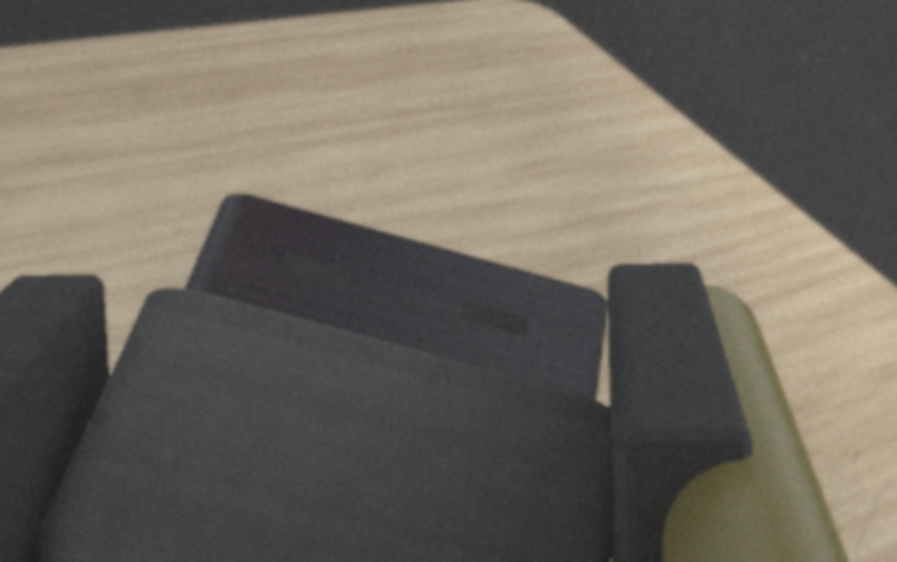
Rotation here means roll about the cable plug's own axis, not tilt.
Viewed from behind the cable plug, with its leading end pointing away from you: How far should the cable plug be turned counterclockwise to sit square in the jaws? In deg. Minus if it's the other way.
+16
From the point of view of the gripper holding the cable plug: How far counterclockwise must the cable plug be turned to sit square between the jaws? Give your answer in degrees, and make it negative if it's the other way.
+16
